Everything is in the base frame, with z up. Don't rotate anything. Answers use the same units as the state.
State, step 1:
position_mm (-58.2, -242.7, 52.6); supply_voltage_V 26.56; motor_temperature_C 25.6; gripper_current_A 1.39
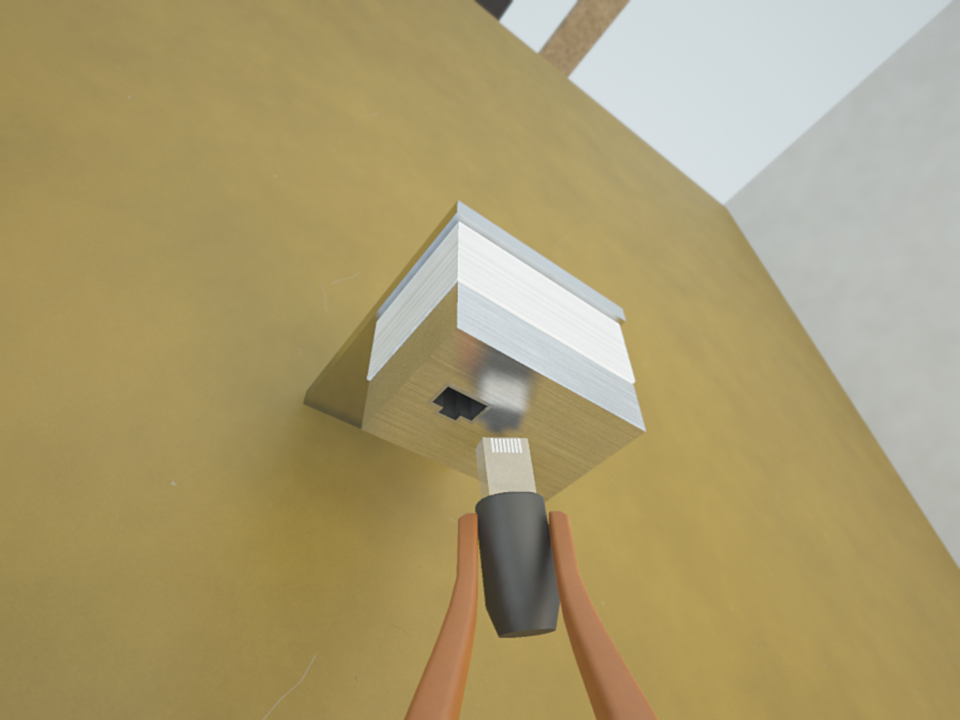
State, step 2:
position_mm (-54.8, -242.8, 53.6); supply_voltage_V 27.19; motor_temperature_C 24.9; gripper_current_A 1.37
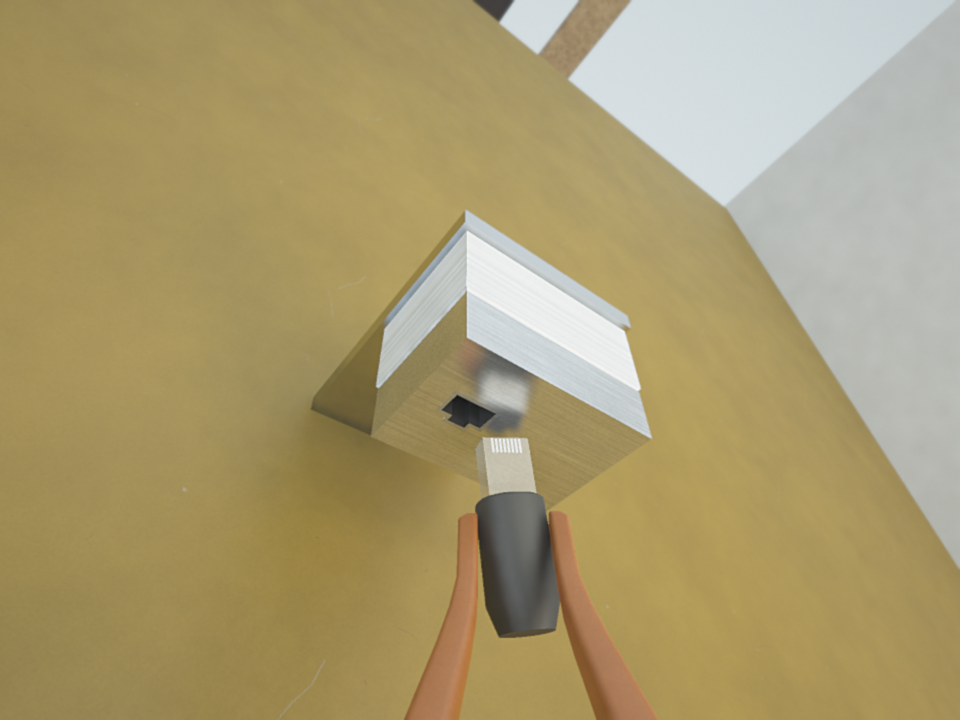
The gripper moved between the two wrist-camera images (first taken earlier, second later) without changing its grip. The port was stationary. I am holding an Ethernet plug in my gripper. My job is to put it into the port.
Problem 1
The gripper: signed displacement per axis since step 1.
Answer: (3.4, -0.1, 1.0)
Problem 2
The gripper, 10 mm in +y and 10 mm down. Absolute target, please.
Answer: (-54.8, -232.8, 43.6)
